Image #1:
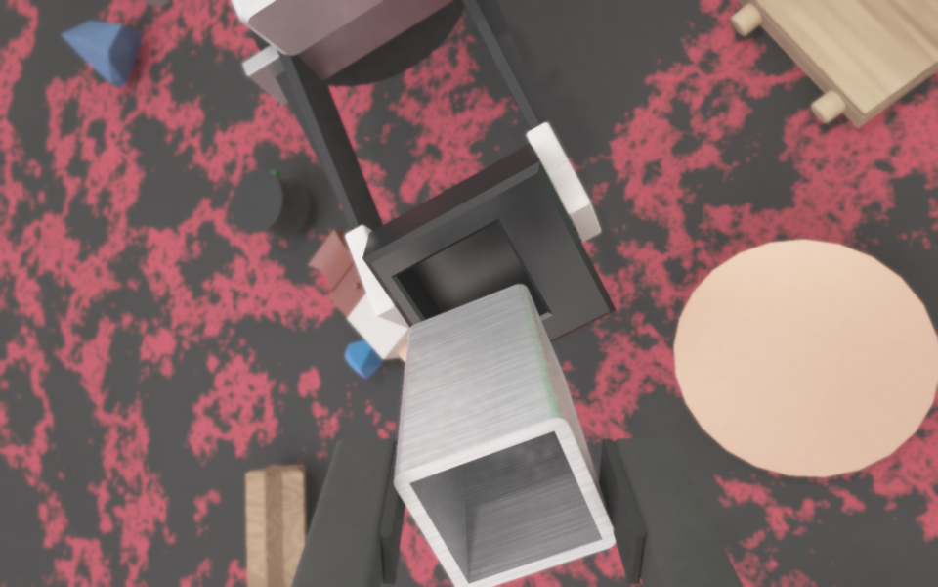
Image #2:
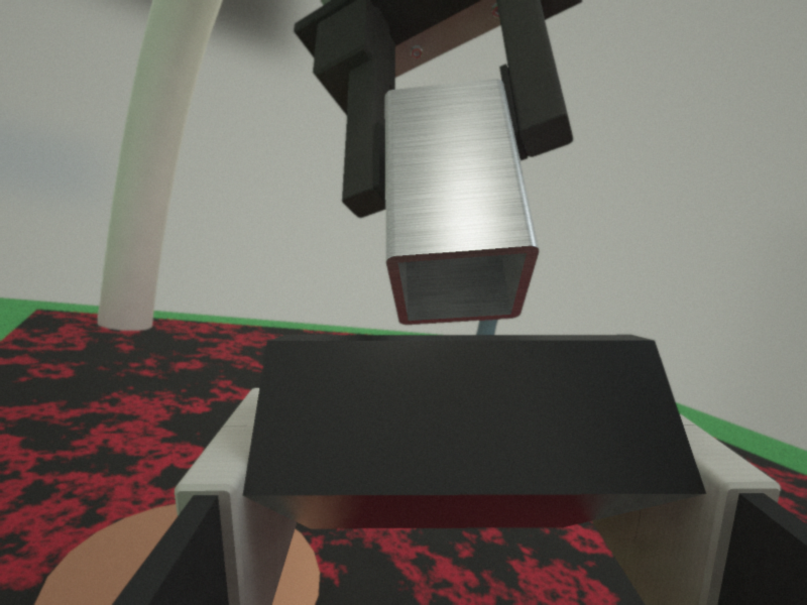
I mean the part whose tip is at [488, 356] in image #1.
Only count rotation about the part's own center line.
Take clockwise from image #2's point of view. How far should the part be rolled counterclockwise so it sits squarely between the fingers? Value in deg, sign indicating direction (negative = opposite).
23
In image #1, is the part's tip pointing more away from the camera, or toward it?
Away
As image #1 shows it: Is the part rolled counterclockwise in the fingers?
Yes
